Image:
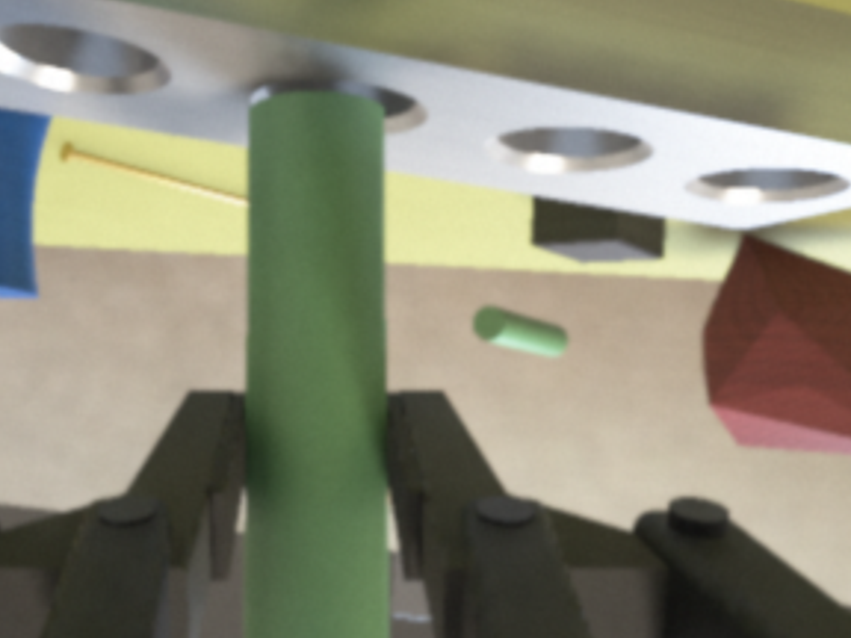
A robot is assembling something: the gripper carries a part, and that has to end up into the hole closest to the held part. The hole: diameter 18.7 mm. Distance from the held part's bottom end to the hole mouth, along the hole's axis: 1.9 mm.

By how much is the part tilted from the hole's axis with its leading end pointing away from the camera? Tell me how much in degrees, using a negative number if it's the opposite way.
0

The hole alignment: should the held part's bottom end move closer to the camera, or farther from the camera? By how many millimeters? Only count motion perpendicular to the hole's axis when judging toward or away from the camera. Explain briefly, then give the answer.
Leading end at (316, 113), hole at (339, 110)
Gap along the axis ≈ 1.9 mm
Pushed straight in, it lands at (317, 98)
Its miss has a component of 10.1 px closer to the camera
Scale that way ≈ 2.57 px/mm
Offset = 10.1 / 2.57 = 3.9 mm
Final answer: 3.9 mm farther

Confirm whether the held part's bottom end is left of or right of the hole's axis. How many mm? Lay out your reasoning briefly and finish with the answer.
Leading end at (316, 113), hole at (339, 110)
Gap along the axis ≈ 1.9 mm
Pushed straight in, it lands at (317, 98)
Its miss has a component of 23.3 px left
Scale that way ≈ 8.22 px/mm
Offset = 23.3 / 8.22 = 2.8 mm
Final answer: 2.8 mm left

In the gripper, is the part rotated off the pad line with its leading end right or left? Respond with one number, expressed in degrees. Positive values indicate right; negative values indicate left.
0

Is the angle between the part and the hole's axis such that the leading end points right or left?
left

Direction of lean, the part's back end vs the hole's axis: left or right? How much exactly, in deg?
5° right
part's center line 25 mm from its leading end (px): (316, 321)
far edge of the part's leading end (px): (315, 132)
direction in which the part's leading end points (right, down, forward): [0.00, -0.99, 0.11]
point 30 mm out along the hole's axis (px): (318, 351)
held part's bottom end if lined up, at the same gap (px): (338, 125)
